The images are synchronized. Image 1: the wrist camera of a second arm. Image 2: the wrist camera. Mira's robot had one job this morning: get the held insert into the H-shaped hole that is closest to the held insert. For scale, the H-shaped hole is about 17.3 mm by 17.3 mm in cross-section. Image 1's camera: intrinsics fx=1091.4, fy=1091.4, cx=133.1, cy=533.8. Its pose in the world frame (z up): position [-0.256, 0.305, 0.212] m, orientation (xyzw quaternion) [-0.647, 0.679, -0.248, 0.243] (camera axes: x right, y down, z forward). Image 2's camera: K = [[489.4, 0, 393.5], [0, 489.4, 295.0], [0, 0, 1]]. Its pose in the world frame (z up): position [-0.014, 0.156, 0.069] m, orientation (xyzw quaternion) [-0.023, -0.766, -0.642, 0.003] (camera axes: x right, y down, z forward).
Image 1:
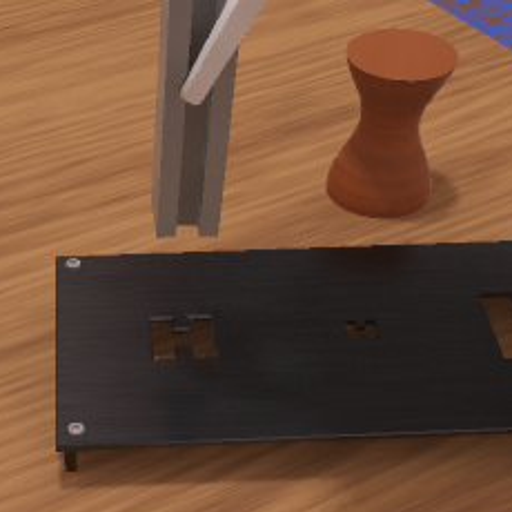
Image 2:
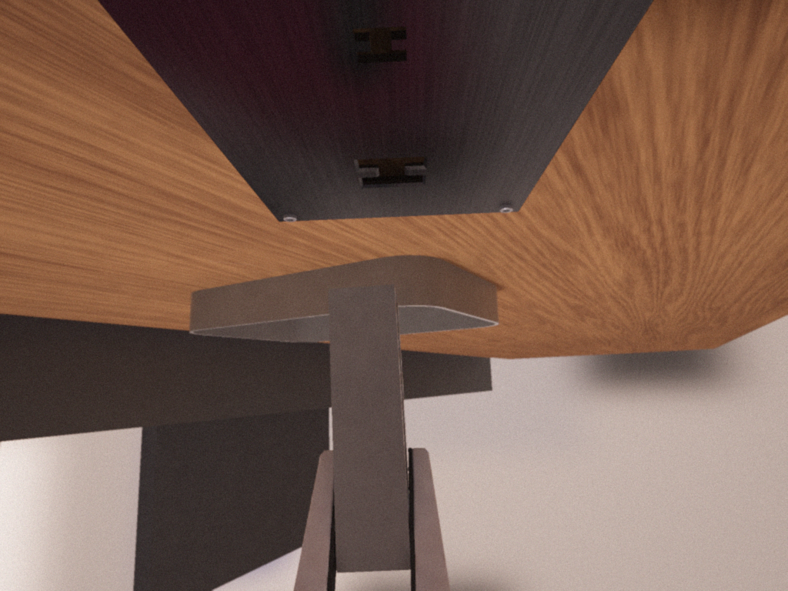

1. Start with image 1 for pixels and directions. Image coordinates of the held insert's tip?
(184,218)
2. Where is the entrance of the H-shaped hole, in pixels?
(182,336)
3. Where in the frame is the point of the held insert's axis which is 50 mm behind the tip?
(198,32)
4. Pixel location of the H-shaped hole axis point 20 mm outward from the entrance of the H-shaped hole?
(184,278)
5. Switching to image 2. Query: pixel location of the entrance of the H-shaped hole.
(391,173)
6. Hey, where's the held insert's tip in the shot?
(364,293)
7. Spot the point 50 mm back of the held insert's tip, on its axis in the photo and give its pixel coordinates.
(374,497)
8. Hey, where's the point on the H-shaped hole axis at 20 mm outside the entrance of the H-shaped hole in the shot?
(394,244)
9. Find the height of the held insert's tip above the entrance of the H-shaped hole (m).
0.0331 m
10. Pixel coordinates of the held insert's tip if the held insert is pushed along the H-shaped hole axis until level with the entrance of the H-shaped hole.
(362,174)
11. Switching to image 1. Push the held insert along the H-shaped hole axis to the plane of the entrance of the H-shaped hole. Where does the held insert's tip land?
(181,318)
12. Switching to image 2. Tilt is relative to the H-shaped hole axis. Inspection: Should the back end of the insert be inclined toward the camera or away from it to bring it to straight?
The back end should be inclined 2° away from the camera.
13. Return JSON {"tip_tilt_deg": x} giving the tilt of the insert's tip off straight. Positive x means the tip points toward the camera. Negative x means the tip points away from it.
{"tip_tilt_deg": -2}
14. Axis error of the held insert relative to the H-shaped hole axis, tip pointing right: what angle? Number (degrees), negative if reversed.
-1
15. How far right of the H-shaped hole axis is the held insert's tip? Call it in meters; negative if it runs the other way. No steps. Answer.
-0.0081
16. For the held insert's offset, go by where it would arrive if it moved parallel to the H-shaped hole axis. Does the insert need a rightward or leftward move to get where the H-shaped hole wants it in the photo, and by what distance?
Rightward, 8.1 mm
